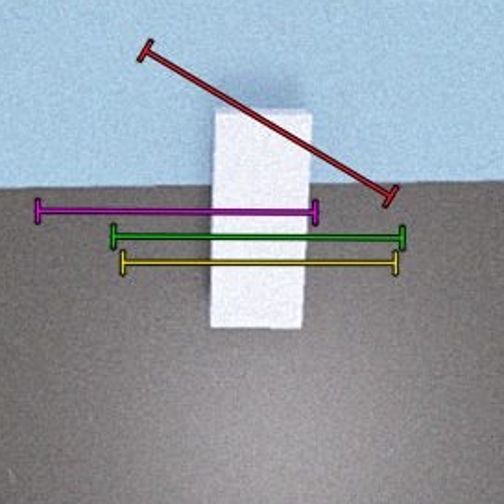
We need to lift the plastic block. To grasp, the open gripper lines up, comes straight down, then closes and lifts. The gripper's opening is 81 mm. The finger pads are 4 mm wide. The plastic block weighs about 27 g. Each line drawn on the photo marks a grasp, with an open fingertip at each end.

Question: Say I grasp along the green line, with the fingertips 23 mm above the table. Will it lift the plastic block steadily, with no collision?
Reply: No.
